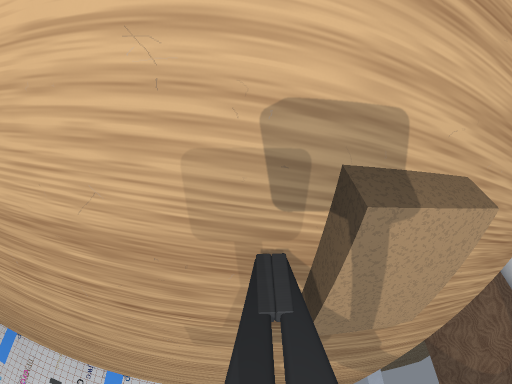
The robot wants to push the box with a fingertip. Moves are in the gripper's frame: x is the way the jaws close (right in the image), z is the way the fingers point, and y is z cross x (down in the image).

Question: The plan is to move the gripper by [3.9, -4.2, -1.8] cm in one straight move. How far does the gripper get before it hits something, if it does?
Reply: About 2.7 cm
